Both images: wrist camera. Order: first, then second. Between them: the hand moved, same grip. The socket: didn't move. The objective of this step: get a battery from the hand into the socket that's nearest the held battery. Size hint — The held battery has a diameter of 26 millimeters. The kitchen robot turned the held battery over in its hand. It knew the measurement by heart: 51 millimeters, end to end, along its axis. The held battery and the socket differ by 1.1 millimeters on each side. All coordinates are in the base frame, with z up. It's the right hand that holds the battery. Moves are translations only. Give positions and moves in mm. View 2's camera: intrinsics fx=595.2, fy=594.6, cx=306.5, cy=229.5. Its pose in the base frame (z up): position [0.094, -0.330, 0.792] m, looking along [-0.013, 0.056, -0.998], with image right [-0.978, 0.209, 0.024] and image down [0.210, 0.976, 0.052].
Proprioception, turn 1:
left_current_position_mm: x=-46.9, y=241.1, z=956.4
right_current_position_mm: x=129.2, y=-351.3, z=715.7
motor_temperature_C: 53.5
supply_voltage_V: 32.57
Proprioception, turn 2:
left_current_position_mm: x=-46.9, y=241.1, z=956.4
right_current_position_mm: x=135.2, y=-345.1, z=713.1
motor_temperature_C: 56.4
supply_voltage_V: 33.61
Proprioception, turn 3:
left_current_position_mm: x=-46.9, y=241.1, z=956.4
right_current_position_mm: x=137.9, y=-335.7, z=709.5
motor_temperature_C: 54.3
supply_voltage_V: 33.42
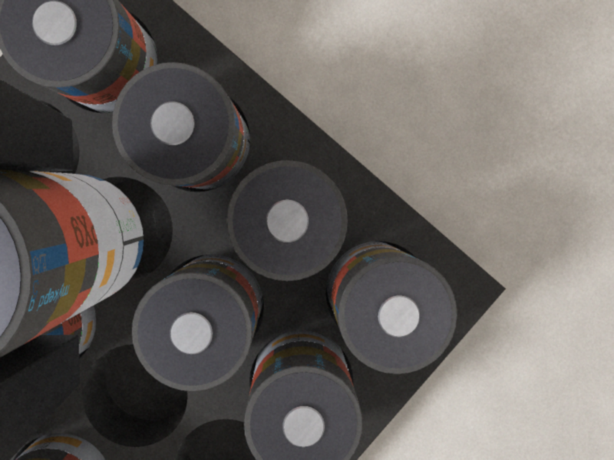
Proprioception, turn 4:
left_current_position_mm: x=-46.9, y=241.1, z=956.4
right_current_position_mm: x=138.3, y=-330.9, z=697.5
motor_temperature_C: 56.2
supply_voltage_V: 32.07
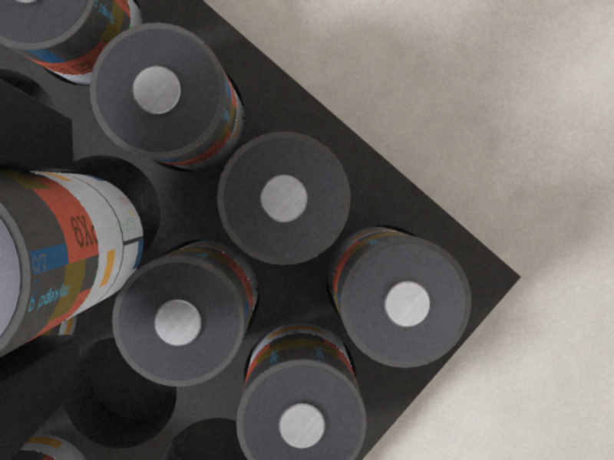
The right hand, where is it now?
x=138.3, y=-330.9, z=697.5

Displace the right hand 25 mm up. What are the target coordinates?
x=138.3, y=-330.9, z=722.5

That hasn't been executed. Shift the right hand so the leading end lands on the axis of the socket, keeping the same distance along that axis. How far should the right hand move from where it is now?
x=2.4, y=-5.3, z=0.0
